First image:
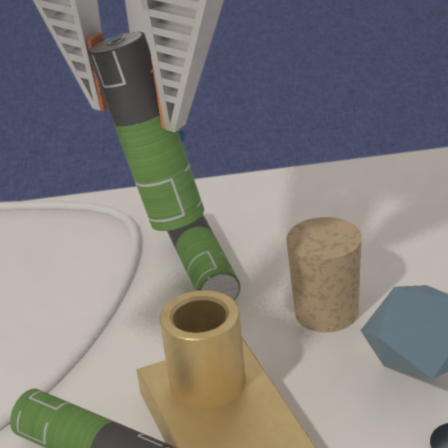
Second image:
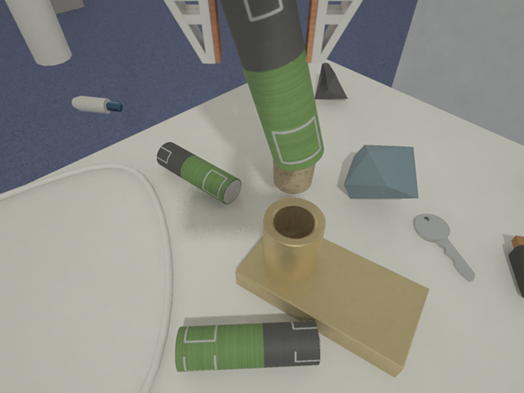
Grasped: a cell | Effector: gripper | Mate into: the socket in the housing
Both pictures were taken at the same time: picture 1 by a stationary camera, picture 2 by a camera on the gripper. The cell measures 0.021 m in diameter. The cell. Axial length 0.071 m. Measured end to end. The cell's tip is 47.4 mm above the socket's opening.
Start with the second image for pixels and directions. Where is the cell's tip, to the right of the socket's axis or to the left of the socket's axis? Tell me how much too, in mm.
1.3 mm left

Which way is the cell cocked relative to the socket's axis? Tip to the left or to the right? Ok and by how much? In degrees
15° right

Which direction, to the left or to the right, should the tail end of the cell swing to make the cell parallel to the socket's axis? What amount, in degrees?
15° right

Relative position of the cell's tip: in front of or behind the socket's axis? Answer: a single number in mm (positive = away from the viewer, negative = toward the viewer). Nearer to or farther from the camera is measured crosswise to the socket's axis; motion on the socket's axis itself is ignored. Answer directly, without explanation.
-3.6
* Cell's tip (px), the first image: (178, 218)
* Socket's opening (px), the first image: (199, 313)
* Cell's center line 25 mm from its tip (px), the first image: (157, 158)
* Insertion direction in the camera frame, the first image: [0.06, 0.81, 0.58]
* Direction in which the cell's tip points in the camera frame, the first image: [0.28, 0.86, 0.43]
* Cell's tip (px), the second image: (298, 153)
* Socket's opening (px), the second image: (294, 220)
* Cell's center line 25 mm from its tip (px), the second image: (284, 101)
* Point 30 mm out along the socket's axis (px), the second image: (298, 178)
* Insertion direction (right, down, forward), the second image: [0.00, 0.68, 0.73]
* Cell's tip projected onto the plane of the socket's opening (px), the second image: (291, 225)
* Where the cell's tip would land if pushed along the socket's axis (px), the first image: (190, 317)
